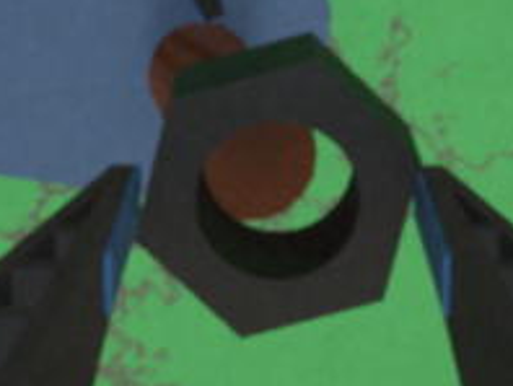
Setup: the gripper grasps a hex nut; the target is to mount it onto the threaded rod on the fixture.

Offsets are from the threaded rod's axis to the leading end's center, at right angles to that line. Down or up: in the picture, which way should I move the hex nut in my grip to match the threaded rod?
down
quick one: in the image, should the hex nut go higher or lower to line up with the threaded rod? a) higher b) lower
b
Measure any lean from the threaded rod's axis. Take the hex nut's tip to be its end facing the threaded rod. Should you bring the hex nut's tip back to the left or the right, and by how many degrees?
The left, 11°
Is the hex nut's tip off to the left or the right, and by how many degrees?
The right, 11°
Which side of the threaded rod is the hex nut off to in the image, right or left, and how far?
Right, 1.8 mm
